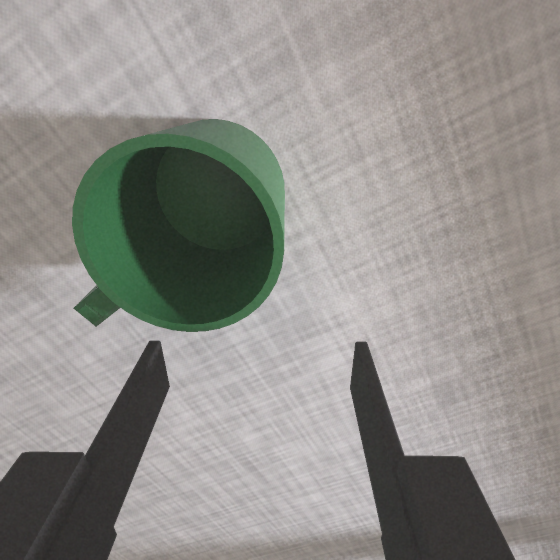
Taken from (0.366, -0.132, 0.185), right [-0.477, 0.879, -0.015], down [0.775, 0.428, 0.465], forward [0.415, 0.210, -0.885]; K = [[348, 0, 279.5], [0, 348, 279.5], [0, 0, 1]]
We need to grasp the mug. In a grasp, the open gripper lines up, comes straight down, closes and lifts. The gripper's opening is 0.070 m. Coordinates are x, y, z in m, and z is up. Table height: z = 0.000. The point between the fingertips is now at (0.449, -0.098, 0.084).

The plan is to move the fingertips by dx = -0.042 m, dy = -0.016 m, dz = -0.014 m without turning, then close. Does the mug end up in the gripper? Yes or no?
Yes

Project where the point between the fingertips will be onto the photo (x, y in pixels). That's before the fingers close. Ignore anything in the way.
(275, 239)

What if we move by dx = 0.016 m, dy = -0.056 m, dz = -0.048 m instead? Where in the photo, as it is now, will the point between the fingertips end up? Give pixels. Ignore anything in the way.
(147, 276)

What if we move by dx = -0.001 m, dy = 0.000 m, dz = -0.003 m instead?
(259, 358)
